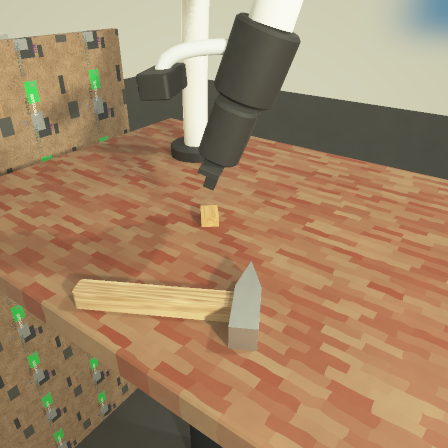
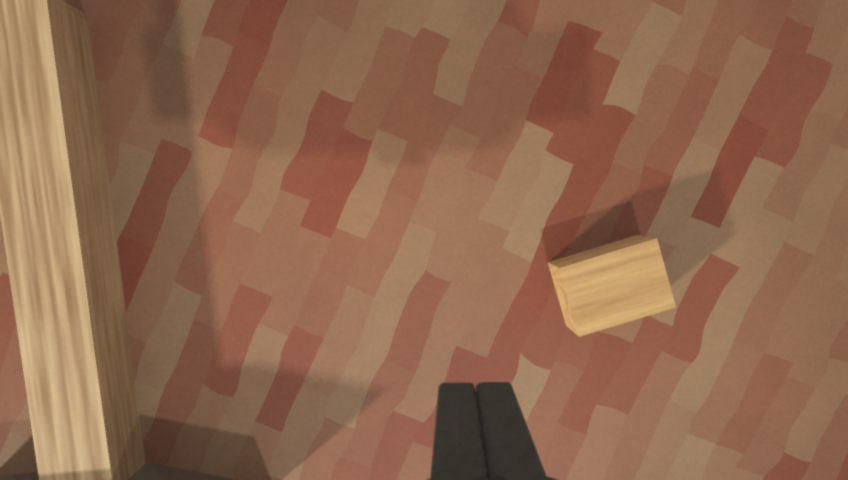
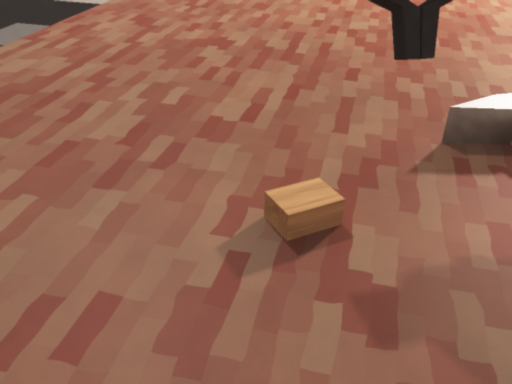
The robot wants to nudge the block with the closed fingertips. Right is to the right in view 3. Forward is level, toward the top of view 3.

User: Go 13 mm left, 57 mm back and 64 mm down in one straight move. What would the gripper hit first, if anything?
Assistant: Nothing
